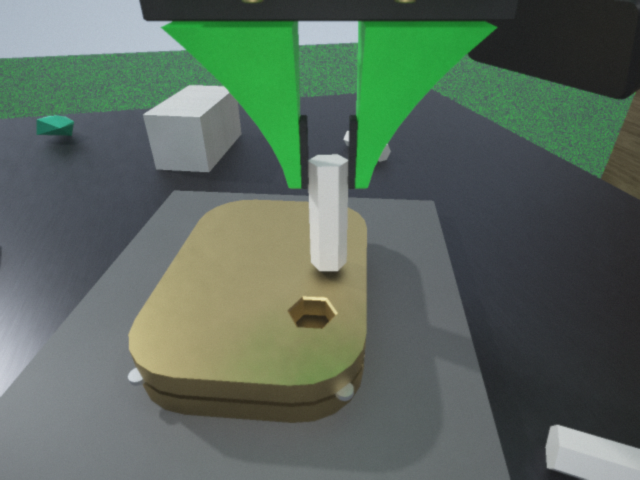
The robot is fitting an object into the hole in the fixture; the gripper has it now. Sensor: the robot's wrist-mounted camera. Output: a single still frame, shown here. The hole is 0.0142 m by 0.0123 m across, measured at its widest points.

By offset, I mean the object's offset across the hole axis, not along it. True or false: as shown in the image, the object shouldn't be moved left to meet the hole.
False

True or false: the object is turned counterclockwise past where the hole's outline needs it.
True

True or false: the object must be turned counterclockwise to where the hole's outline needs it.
False

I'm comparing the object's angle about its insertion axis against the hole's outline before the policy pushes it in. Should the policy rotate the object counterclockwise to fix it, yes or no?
No.

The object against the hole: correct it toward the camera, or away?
toward the camera

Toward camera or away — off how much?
22.2 mm away from the camera.

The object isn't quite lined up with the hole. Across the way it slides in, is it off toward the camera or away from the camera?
away

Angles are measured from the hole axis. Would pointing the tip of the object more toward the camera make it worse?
Yes
